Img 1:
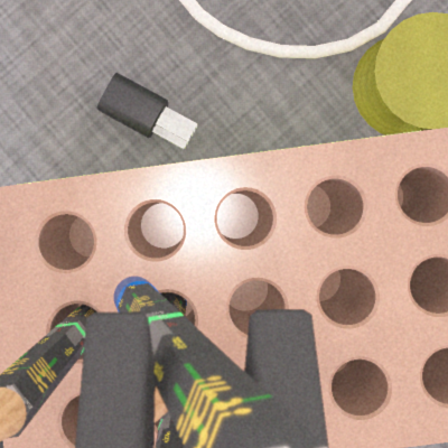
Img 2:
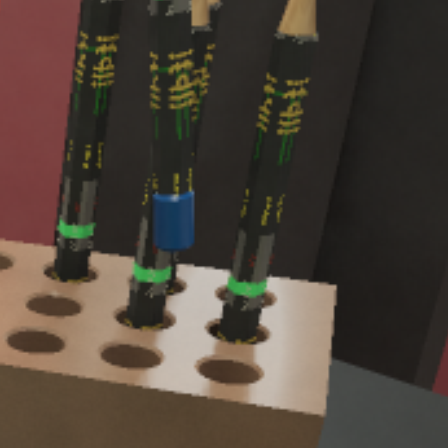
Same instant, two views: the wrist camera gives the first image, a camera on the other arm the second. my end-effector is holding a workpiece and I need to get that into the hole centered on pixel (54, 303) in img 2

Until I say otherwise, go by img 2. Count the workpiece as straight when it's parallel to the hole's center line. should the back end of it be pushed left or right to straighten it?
right
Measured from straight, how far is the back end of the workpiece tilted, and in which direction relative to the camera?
2°, away from the camera
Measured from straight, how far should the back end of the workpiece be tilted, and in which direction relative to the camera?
2°, toward the camera
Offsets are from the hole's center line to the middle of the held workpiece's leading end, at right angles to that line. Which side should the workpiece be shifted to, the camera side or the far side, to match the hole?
The far side, 11.8 mm.
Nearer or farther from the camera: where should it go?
farther
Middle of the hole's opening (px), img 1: (257, 308)
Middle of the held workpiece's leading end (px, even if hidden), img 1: (134, 296)
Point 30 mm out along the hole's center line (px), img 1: (270, 330)
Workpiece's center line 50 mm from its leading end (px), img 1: (165, 338)
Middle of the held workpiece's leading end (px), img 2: (174, 246)
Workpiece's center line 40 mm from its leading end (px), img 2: (171, 60)
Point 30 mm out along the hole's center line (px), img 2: (68, 181)
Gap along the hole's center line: 21.3 mm
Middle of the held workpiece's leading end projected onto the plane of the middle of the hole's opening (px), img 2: (160, 335)
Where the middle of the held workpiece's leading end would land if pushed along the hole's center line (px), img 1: (141, 285)
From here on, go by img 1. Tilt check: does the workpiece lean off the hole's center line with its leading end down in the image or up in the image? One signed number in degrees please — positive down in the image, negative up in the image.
0
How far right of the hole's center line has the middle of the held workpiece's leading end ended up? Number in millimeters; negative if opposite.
-27.3
